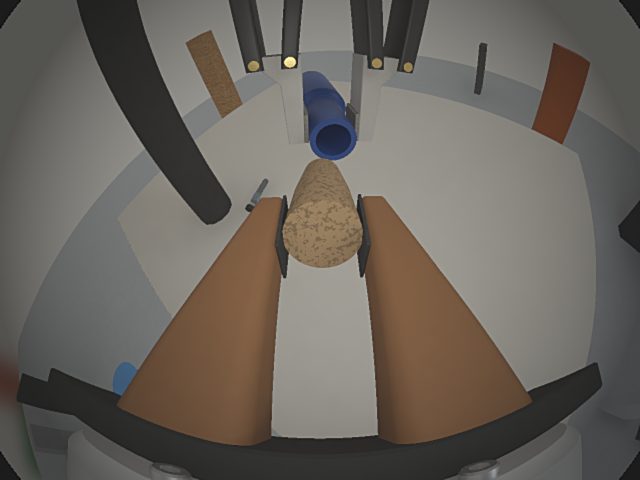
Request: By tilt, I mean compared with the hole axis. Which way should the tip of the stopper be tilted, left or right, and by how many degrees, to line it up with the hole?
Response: Left, 2 degrees

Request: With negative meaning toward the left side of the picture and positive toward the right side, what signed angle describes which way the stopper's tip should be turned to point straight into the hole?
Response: -2°

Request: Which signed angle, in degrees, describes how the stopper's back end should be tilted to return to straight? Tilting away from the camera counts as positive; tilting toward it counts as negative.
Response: +16°

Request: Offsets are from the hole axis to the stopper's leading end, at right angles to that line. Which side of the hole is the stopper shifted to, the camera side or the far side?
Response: The camera side, 3.5 mm.

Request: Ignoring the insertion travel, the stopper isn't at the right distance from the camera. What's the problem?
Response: It's too close to the camera.

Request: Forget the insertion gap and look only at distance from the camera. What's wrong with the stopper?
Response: Too close to the camera.

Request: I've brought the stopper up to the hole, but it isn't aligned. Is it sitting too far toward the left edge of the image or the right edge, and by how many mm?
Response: The left edge, 8.9 mm

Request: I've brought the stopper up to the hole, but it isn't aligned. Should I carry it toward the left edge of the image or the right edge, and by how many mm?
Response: The right edge, 8.9 mm
